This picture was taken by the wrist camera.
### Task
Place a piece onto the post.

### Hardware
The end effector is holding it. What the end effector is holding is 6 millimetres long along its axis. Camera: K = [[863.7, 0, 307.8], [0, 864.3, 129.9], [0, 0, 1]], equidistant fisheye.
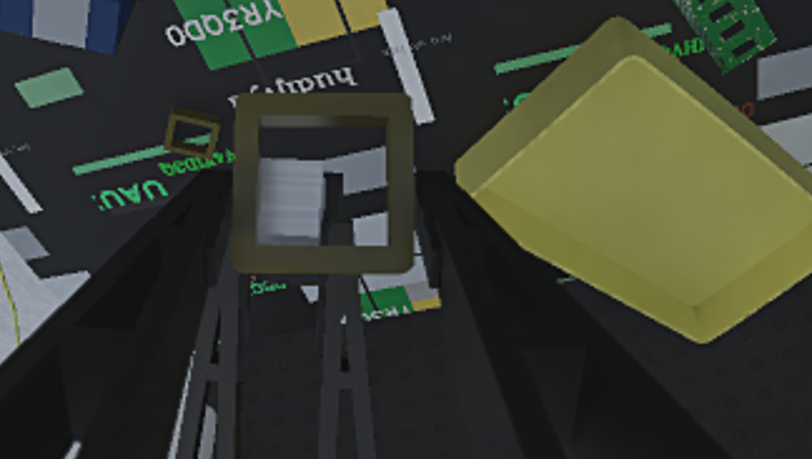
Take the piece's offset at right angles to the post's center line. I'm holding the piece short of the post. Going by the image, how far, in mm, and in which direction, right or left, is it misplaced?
6.7 mm, right
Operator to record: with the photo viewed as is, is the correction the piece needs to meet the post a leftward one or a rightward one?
Leftward
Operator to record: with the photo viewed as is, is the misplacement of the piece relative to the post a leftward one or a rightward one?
Rightward
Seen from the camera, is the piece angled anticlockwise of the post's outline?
Yes
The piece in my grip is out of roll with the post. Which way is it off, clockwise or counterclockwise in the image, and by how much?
Counterclockwise, by 2°.
